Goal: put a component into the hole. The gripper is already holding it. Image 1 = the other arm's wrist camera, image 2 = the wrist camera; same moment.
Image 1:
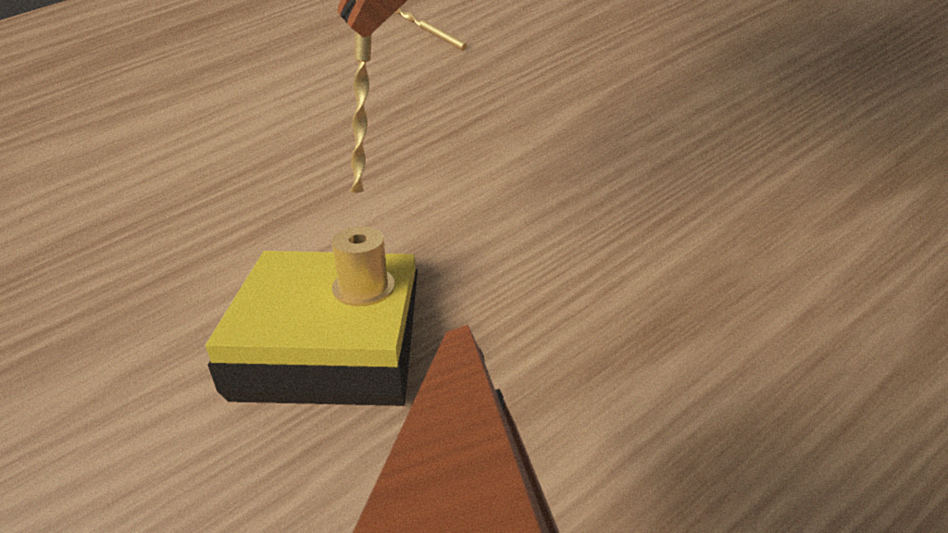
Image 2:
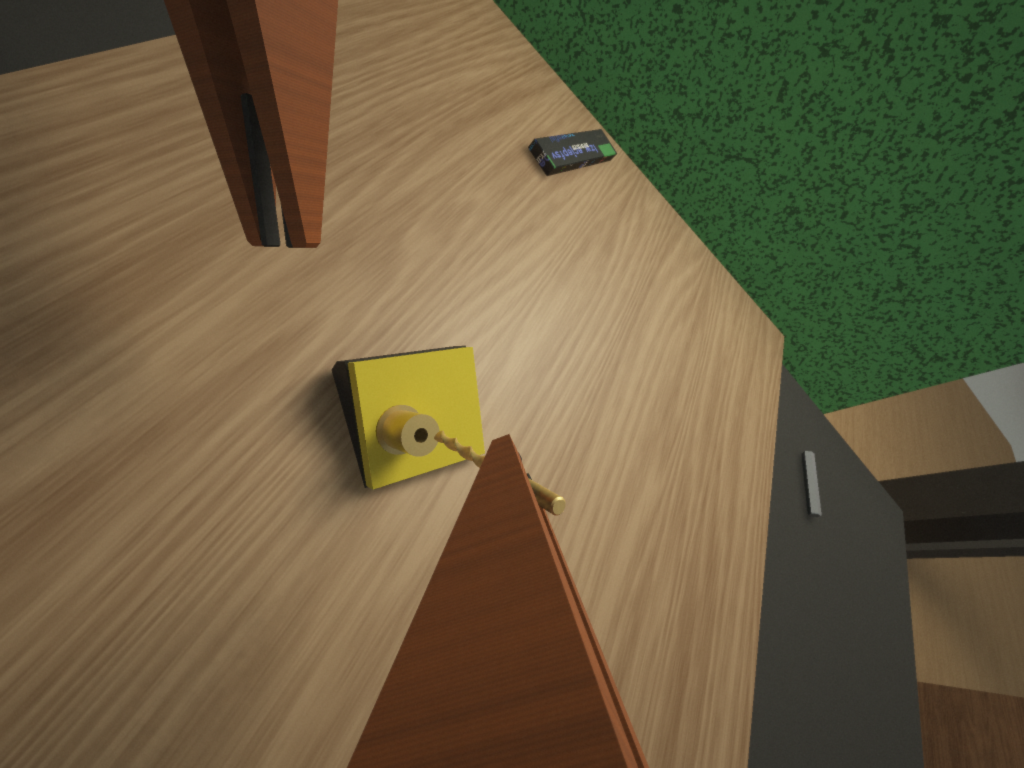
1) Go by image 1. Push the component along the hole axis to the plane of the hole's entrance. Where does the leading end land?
x=363, y=244

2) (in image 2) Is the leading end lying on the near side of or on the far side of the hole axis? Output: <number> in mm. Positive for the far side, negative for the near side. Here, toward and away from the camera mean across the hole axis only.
-3.1

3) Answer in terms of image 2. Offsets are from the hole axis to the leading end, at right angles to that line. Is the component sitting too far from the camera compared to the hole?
No

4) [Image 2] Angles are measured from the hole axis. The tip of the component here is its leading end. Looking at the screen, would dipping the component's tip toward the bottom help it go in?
Yes

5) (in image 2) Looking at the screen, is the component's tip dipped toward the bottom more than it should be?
No

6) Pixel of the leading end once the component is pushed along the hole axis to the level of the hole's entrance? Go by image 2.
x=414, y=428

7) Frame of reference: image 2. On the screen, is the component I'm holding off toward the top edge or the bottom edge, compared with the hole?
top

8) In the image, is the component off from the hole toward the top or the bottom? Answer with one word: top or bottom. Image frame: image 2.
top

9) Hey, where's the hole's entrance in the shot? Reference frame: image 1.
x=358, y=239

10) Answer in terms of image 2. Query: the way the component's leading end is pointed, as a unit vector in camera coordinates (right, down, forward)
[-0.53, -0.13, 0.84]

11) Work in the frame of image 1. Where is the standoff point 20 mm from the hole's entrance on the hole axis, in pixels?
x=350, y=175

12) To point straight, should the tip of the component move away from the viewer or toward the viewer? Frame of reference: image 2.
toward

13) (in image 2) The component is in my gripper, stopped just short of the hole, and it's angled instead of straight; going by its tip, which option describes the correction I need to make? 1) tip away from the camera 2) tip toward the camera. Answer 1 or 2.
2

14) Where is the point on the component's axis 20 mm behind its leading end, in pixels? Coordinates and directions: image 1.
x=360, y=117

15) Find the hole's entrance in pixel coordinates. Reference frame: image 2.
x=421, y=435

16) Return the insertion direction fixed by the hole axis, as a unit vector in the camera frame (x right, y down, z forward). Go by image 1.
[-0.01, 0.83, 0.56]

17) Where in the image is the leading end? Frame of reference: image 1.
x=356, y=191

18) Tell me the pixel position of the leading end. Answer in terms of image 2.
x=438, y=434

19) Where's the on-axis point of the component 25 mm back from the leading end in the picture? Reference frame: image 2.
x=475, y=456

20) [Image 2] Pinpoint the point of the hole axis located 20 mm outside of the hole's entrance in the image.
x=450, y=443
